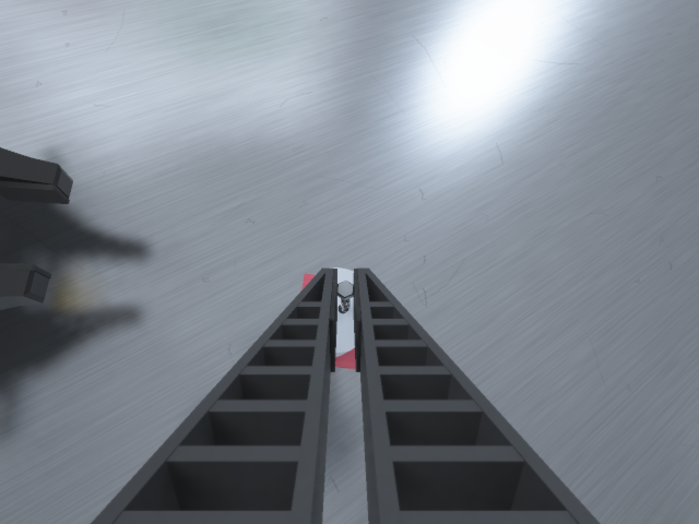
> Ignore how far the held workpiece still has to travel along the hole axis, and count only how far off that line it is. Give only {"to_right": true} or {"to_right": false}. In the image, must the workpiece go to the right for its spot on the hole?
{"to_right": false}
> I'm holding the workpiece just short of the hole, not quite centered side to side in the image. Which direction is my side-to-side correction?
Leftward.
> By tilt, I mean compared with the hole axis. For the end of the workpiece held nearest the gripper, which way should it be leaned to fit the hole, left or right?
right
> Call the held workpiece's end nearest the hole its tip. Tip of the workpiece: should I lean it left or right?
Left.
